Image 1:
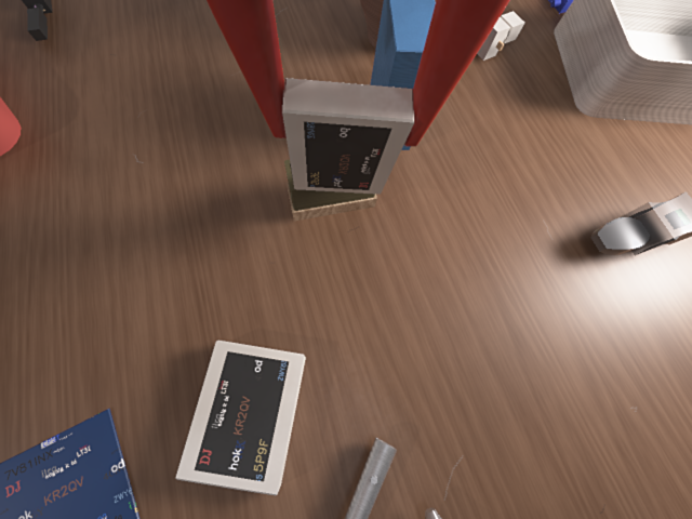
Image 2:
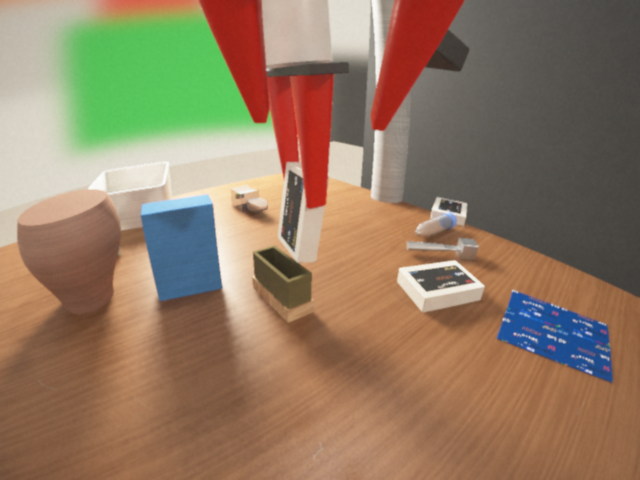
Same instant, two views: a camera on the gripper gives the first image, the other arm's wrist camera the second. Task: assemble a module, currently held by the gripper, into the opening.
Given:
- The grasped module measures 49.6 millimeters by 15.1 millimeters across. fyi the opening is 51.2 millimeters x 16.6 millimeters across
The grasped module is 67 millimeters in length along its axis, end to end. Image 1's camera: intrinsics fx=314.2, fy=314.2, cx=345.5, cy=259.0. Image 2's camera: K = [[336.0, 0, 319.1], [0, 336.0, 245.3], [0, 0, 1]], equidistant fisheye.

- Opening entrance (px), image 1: (332, 168)
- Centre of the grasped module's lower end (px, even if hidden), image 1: (338, 180)
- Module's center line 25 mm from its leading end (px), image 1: (341, 157)
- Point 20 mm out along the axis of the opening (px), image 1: (333, 145)
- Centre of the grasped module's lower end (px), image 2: (295, 249)
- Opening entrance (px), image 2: (280, 261)
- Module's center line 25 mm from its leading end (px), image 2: (299, 220)
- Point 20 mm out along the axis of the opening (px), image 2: (279, 239)
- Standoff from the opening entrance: 7 mm
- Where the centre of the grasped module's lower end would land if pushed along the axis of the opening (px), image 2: (295, 257)
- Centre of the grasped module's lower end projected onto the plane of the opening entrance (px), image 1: (337, 187)

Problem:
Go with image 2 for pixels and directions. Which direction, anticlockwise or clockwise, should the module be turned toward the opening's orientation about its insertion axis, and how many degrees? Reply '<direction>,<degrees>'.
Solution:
anticlockwise,14

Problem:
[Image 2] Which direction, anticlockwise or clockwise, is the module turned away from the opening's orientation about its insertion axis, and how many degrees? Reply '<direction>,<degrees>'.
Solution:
clockwise,14

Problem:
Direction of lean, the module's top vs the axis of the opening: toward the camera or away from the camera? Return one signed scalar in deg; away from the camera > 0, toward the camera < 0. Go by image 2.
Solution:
+4

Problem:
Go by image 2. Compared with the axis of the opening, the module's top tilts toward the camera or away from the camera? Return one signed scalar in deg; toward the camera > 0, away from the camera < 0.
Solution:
-4

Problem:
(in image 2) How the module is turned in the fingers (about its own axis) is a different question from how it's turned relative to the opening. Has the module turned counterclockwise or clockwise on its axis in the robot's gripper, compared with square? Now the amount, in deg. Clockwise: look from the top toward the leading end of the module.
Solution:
2° counterclockwise

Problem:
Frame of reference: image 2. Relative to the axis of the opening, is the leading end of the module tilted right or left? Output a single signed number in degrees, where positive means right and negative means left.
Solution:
-7

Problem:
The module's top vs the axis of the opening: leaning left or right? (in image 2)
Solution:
Right

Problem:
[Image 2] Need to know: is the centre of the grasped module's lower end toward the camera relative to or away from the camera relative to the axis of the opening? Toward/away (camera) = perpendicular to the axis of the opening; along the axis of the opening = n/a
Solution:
Away

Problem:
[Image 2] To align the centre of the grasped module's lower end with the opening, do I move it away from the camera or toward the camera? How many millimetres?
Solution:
7 mm toward

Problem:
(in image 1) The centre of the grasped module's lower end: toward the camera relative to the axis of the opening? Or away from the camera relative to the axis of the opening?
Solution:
Toward

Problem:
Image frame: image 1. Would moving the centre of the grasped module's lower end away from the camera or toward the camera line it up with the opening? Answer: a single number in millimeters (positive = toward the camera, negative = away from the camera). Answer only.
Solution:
-14
